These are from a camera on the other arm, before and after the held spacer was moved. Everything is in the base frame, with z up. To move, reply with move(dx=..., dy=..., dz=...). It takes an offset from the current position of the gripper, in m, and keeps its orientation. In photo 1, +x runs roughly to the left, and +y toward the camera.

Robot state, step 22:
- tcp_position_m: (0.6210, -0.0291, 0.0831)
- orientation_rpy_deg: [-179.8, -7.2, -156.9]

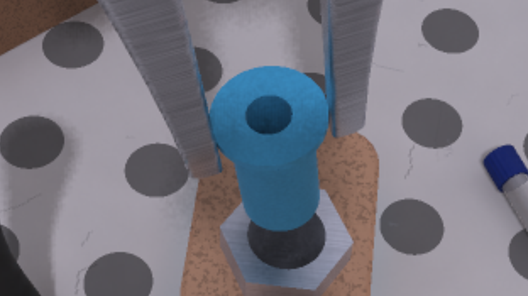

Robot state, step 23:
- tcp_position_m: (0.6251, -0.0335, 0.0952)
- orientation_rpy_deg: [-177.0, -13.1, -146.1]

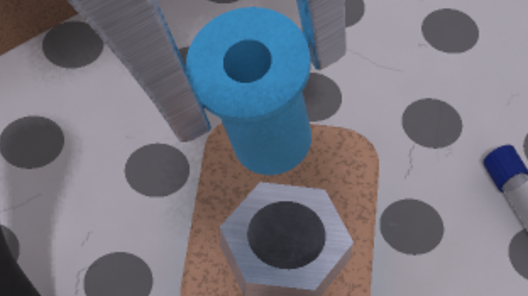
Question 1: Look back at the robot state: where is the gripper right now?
(0.6251, -0.0335, 0.0952)
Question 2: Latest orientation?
[-177.0, -13.1, -146.1]
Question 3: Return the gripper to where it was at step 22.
move(dx=-0.0041, dy=0.0044, dz=-0.0121)
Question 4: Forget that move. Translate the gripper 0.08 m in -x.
move(dx=-0.0800, dy=0.0000, dz=0.0000)
